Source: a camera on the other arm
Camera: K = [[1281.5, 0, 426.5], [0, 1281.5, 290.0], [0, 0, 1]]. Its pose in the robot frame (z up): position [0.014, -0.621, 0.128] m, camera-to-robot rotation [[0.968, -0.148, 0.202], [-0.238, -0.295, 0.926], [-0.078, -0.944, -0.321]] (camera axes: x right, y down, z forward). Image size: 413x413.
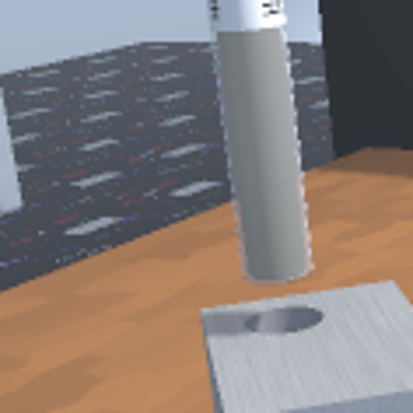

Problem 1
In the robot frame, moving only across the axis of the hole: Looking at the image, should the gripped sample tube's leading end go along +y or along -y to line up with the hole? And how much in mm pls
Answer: Can't tell exactly from this view: somewhere between 2.0 mm -y and 9.0 mm +y. A closer look or another angle would help.
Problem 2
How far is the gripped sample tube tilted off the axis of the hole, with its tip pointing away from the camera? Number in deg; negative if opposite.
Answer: 0
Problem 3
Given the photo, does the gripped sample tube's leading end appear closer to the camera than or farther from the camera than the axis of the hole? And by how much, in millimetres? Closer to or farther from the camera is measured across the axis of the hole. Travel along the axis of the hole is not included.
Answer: Hard to tell from this view: somewhere between 6.0 mm closer and 5.0 mm farther. I'd look again from closer, or from another side.
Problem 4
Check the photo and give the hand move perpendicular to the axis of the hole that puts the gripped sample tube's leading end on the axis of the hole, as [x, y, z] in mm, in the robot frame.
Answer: [0.2, 0.8, 0.0]
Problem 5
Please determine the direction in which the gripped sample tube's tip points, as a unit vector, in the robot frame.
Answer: [0.00, 0.00, -1.00]
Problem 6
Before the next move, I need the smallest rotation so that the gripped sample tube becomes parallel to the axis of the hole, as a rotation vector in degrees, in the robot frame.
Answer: [0, 0, 0]
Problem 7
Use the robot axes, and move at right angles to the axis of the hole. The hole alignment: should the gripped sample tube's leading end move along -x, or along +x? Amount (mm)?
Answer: 0.2 mm +x
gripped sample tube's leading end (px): (278, 275)
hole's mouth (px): (284, 319)
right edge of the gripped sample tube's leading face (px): (309, 271)
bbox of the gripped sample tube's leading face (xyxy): [246, 265, 309, 285]
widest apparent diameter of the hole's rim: 80 px
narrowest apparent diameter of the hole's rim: 26 px
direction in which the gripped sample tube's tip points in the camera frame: [0.08, 0.94, 0.32]
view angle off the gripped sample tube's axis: 73 degrees
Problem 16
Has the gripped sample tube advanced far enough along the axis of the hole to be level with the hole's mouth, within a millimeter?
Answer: no
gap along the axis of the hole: 11.2 mm
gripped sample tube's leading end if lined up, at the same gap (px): (278, 274)
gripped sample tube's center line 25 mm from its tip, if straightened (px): (265, 168)
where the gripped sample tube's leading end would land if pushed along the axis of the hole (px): (283, 321)
